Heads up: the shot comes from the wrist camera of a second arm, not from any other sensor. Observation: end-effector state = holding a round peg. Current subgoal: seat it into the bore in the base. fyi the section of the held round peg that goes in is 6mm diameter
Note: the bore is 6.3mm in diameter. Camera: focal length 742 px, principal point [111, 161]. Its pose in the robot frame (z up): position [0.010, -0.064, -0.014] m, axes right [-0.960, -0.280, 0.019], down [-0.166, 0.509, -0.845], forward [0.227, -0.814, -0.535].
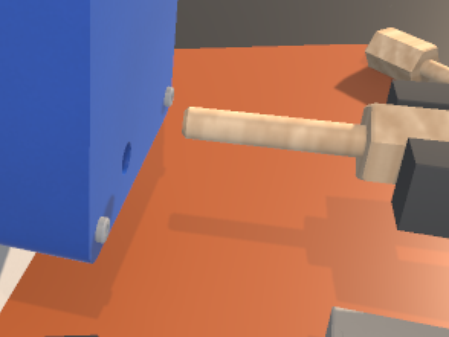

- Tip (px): [183, 122]
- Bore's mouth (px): [126, 158]
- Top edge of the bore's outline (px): [129, 141]
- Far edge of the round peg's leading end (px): [184, 122]
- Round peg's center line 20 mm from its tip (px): [292, 133]
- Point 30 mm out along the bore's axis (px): [290, 186]
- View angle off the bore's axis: 78 degrees
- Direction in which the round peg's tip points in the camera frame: [-0.98, -0.12, 0.15]
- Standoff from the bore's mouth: 8.9 mm
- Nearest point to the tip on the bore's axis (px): [173, 166]
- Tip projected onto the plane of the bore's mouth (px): [137, 114]
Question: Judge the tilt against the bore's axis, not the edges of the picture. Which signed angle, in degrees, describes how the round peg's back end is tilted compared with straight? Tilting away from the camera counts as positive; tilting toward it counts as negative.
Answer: +4°
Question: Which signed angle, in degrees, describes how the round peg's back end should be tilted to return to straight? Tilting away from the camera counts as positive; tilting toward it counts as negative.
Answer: -4°
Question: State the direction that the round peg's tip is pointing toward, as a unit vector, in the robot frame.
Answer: [1.00, 0.09, 0.00]
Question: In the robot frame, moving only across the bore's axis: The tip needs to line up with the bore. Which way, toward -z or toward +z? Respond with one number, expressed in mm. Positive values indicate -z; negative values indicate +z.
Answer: 5.4
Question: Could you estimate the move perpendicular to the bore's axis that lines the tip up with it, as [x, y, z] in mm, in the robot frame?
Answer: [0.0, 7.4, -5.4]
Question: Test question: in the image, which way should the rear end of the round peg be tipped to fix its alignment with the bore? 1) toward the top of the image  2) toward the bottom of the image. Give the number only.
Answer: 2
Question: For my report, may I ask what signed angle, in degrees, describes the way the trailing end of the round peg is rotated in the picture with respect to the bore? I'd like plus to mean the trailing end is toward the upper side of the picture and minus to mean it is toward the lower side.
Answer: +3°
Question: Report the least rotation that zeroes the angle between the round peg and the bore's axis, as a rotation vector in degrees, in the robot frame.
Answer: [0, 0, -5]
